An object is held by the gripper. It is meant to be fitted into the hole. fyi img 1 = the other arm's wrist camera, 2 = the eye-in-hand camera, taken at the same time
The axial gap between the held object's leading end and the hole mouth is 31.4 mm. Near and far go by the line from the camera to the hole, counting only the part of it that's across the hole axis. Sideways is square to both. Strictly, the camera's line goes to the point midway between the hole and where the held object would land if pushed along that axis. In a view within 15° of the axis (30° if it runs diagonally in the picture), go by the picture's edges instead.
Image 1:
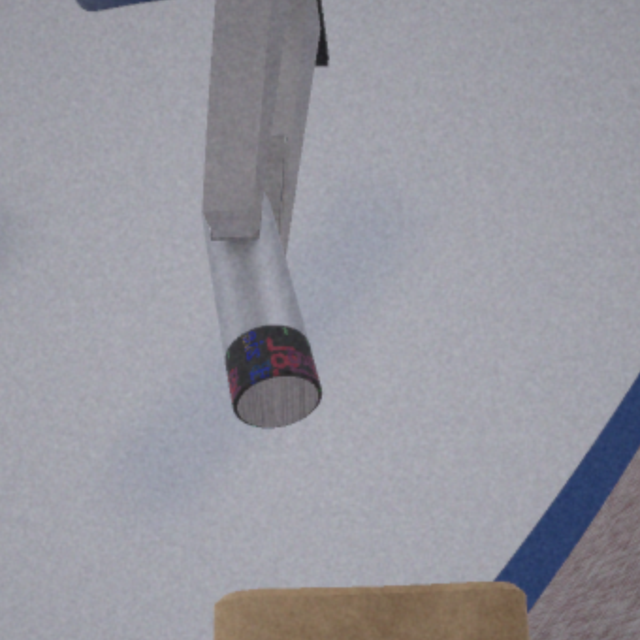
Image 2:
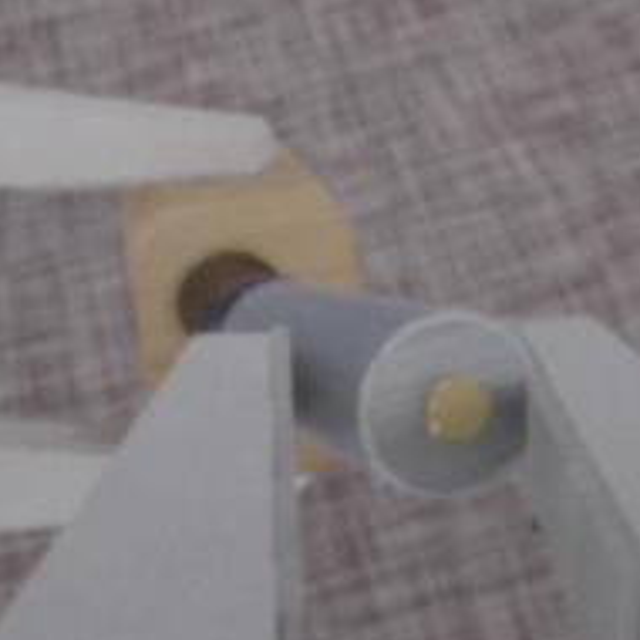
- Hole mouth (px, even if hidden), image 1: [323, 603]
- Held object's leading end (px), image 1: [278, 402]
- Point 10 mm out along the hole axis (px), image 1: [322, 535]
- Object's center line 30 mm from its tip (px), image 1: [250, 274]
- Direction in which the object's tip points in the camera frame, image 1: [0.18, 0.78, -0.60]
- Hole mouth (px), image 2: [233, 307]
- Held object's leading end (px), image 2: [259, 337]
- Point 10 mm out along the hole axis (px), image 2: [241, 330]
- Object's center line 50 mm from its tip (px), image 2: [453, 407]
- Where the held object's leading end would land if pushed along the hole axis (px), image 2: [228, 263]
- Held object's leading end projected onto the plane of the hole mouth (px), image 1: [278, 604]
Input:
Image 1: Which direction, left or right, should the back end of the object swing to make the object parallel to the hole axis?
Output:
Right
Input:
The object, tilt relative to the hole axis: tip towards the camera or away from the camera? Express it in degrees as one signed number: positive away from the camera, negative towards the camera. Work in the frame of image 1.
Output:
-11
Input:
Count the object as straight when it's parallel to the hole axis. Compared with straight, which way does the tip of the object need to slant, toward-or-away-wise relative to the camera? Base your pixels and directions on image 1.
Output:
Away from the camera
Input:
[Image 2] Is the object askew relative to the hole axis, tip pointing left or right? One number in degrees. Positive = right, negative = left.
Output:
-12
